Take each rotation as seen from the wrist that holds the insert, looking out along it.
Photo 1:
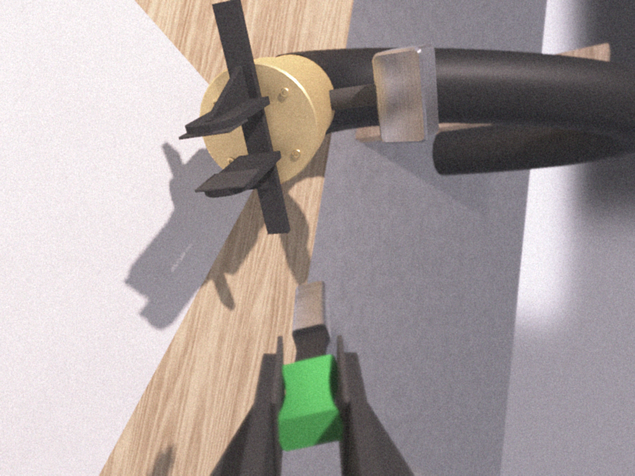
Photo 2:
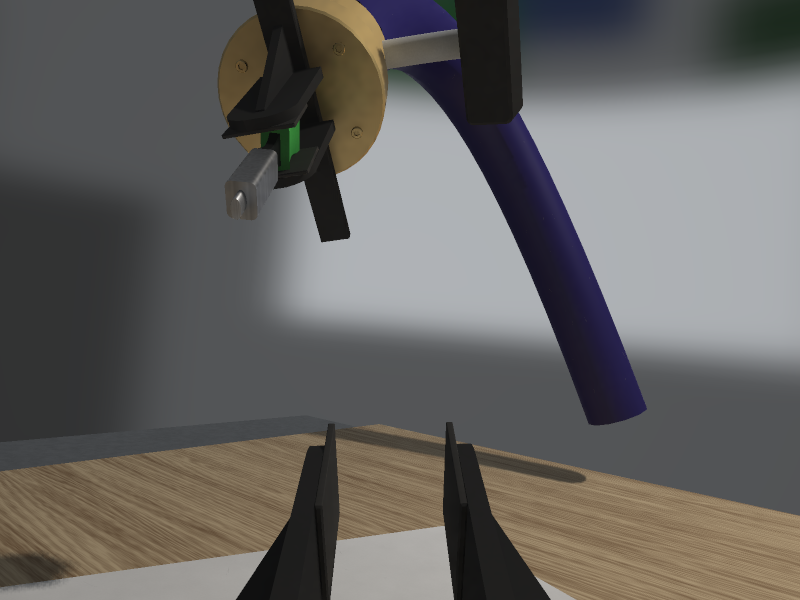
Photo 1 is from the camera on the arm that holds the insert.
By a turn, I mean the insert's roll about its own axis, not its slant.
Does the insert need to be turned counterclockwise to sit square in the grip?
No
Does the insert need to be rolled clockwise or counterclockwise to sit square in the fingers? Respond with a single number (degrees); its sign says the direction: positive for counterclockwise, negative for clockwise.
-15
